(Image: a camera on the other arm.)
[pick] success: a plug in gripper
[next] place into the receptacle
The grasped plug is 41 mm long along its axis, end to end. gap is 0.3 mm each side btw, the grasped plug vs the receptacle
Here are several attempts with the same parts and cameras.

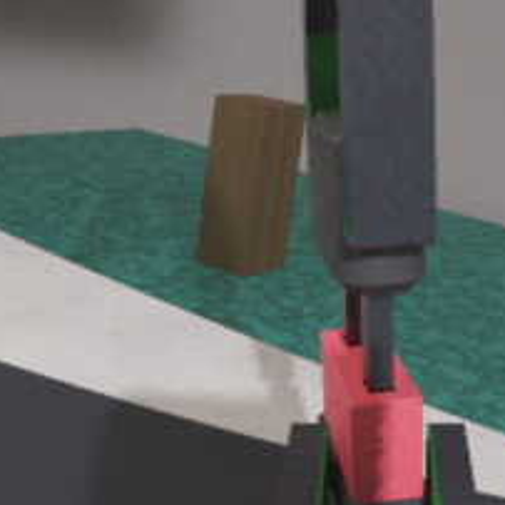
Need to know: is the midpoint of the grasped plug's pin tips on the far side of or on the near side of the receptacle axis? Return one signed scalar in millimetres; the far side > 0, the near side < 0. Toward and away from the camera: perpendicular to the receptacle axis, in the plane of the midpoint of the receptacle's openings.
0.0
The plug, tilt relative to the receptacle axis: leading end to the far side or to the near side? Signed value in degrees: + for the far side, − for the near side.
0
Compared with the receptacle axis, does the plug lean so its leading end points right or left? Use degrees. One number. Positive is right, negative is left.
0
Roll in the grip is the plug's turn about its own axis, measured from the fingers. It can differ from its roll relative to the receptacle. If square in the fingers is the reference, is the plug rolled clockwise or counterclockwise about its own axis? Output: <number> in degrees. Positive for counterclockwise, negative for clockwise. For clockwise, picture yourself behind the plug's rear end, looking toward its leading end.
0
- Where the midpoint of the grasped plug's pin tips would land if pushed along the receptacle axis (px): [366, 360]
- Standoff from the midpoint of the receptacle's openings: 0.1 mm

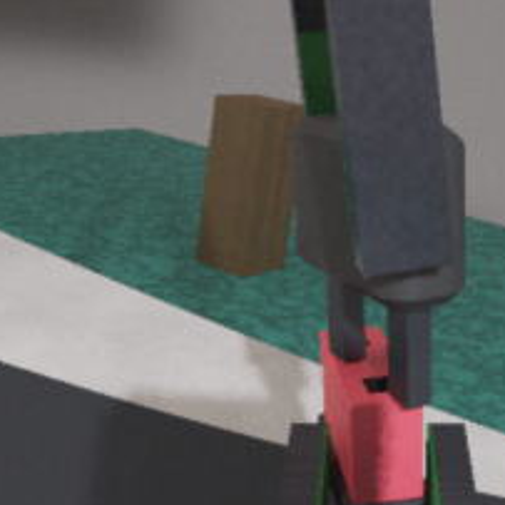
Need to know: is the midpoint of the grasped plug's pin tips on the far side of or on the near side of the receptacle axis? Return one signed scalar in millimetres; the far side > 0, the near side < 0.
-8.7
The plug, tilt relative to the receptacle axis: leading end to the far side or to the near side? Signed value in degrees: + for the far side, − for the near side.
0
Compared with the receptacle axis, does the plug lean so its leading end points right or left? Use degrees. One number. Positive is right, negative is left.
0
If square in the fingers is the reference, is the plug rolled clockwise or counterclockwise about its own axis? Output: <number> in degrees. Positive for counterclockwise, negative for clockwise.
16
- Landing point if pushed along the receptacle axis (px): [376, 379]
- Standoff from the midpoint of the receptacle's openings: 0.2 mm

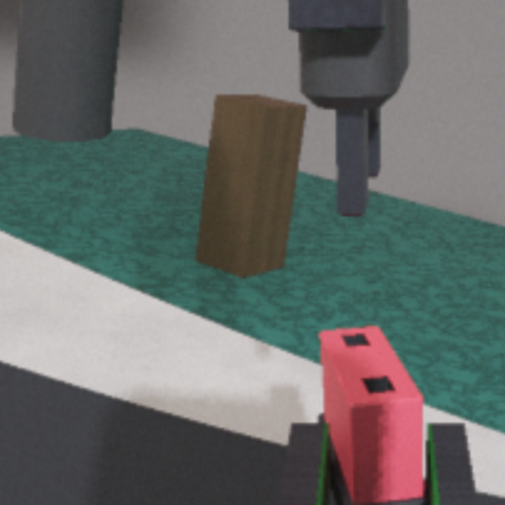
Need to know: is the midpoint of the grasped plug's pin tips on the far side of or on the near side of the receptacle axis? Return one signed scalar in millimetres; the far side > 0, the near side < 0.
0.0
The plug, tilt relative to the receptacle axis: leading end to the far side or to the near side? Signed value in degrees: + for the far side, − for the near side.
6
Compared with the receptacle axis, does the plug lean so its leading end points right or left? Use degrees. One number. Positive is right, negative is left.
-1
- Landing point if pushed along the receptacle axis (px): [366, 360]
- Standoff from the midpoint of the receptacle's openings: 29.5 mm

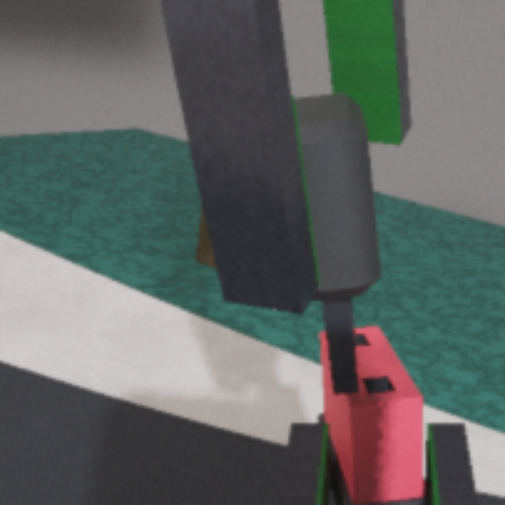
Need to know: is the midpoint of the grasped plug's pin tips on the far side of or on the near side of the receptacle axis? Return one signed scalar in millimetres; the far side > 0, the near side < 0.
-4.3
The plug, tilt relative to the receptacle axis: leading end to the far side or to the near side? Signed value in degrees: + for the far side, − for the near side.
4
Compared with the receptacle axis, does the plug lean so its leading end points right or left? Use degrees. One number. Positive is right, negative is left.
4
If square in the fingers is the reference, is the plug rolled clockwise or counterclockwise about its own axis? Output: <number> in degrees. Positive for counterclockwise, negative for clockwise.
24
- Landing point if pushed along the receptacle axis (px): [345, 370]
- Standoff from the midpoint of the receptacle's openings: 2.4 mm

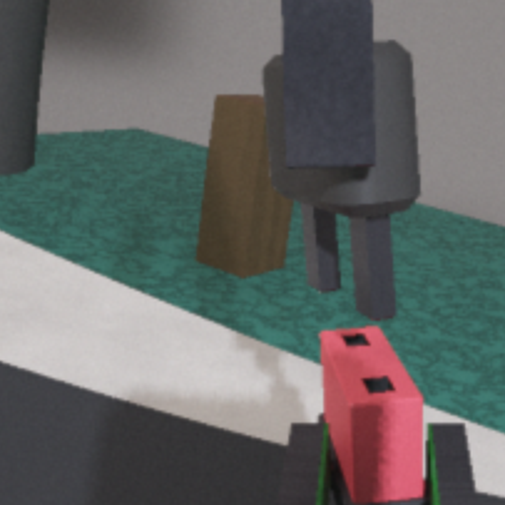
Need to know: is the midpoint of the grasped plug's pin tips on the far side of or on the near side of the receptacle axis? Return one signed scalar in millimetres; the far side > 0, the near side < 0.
-1.6
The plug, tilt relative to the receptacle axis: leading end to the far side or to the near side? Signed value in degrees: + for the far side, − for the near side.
-2
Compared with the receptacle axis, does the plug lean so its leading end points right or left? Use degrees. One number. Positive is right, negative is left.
3
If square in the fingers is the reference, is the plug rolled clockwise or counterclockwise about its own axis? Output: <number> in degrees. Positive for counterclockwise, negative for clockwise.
24
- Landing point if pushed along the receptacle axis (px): [350, 364]
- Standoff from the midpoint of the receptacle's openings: 11.3 mm

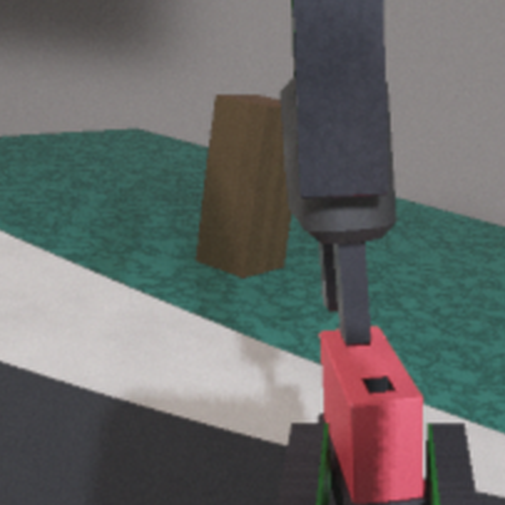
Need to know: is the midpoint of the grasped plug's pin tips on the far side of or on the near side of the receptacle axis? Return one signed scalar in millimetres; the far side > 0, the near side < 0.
-0.5
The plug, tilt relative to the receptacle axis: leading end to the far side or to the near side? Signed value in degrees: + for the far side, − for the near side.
-3
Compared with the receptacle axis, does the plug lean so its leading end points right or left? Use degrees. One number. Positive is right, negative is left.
2
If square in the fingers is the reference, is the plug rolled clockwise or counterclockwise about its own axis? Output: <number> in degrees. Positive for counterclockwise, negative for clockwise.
5
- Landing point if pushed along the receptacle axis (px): [346, 362]
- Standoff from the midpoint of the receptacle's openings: 7.1 mm

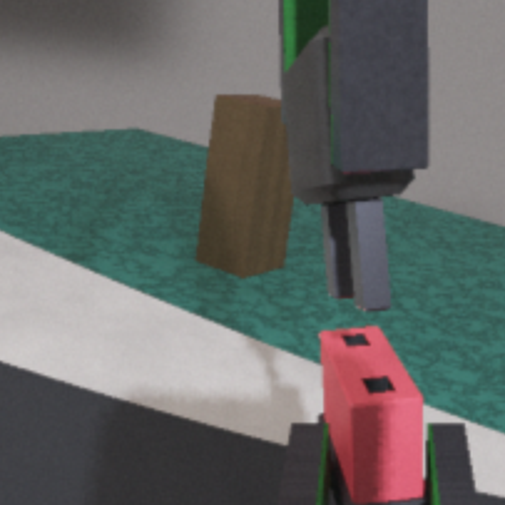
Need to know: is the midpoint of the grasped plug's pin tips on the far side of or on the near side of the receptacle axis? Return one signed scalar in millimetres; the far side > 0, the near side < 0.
-6.2
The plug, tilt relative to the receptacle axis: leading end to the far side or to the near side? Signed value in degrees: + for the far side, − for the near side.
-11
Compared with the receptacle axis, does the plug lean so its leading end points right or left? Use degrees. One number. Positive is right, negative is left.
3
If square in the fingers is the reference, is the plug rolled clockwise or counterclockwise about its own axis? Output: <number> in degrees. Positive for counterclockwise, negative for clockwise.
0
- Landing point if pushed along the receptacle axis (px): [359, 374]
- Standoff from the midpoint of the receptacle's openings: 12.3 mm

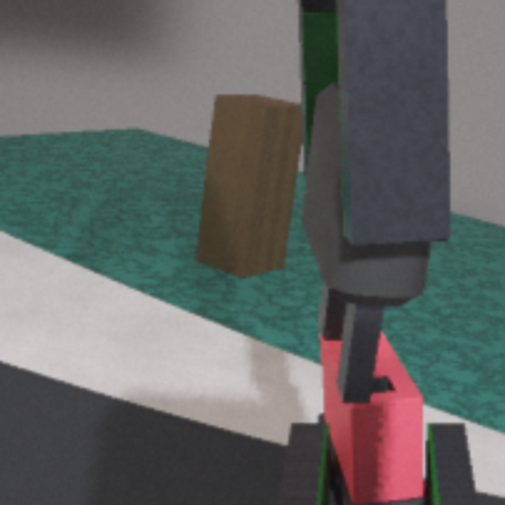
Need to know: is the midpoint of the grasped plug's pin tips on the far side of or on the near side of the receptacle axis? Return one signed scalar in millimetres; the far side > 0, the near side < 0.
-11.6
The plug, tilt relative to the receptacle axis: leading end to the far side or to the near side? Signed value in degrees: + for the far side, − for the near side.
4
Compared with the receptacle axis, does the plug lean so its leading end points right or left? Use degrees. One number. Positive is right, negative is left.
-9
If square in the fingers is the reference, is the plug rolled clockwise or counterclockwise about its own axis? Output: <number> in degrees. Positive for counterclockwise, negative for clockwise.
0
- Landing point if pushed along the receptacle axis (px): [342, 387]
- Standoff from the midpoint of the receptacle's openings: 4.2 mm
